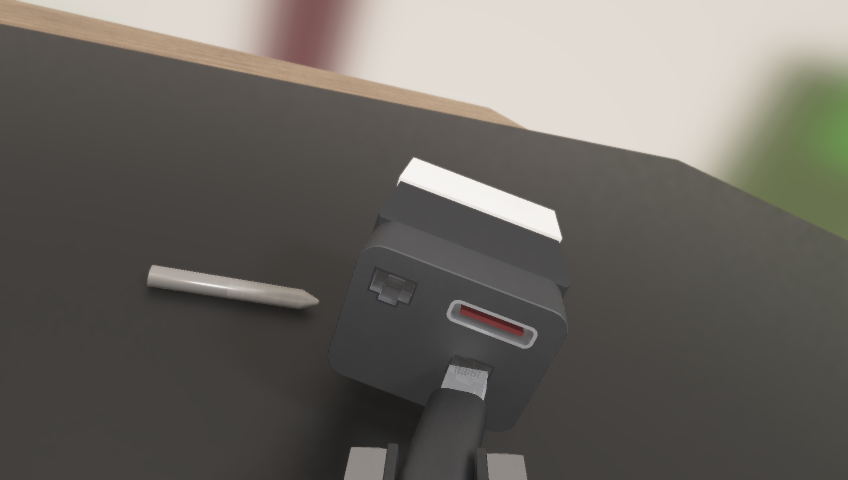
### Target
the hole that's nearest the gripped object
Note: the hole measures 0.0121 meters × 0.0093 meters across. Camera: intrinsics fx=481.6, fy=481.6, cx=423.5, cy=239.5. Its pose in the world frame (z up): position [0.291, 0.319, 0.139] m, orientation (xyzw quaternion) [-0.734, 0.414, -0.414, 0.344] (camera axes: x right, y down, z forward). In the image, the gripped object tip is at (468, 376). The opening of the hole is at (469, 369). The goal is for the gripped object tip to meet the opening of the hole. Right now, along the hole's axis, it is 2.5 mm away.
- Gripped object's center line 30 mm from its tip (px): (445, 449)
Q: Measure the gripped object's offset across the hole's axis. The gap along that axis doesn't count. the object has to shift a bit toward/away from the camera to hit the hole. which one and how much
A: toward, 0.8 mm
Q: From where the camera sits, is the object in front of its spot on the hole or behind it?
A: behind
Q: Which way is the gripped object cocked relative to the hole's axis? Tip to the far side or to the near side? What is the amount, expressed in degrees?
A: Far side, 2.3°
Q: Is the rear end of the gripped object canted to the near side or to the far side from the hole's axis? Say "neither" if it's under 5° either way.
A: neither
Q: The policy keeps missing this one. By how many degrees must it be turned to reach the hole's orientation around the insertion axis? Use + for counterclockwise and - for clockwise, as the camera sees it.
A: -18.2°
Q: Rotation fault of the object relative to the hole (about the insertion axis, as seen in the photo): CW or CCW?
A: CCW
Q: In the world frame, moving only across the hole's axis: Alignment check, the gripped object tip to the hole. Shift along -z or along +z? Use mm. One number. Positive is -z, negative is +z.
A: -0.9
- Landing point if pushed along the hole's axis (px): (468, 371)
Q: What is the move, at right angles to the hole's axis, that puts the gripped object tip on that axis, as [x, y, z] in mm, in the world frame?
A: [0.0, 0.0, 0.9]
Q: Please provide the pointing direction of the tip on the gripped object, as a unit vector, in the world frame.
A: [1.00, 0.05, 0.00]
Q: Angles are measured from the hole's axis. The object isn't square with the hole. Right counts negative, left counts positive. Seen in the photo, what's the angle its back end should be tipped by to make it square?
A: -7.0°
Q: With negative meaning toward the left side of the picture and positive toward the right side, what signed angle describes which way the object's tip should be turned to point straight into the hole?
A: -7.0°
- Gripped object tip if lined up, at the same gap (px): (469, 374)
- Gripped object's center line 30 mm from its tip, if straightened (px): (459, 456)
